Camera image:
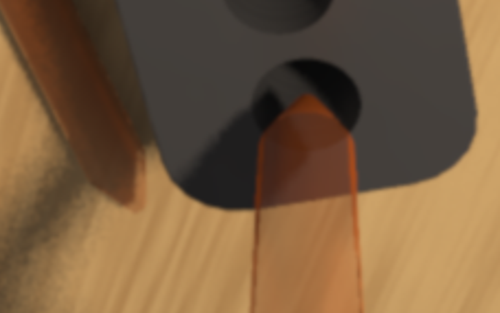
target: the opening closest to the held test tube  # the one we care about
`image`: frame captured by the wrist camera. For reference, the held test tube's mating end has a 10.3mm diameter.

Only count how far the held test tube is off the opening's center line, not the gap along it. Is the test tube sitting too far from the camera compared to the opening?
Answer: No
